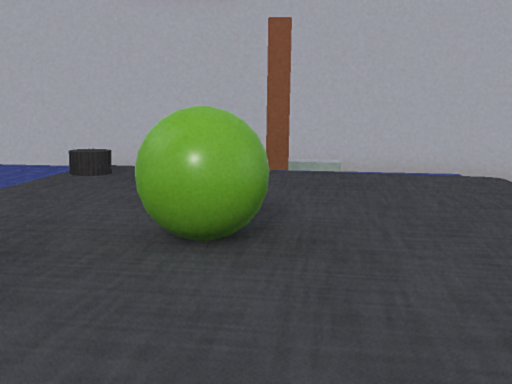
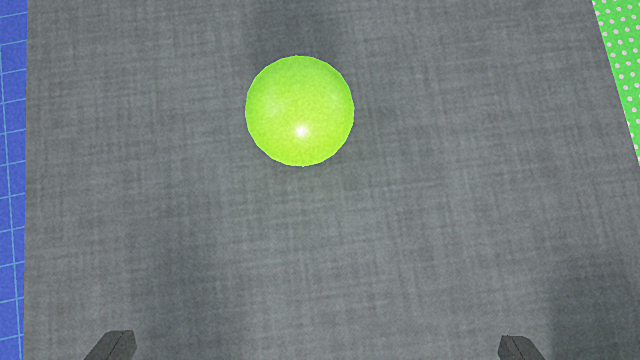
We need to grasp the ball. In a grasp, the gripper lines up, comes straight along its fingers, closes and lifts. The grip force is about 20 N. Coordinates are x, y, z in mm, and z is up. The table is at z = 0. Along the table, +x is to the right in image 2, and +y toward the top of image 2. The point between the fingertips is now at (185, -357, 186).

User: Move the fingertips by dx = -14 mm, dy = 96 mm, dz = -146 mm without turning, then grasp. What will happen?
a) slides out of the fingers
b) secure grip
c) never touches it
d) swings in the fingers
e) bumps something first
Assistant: b

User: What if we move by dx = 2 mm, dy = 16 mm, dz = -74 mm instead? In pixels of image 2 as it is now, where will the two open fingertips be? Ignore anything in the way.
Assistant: (226, 259) and (417, 262)

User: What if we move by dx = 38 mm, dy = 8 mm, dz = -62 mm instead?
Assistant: (316, 282) and (524, 285)
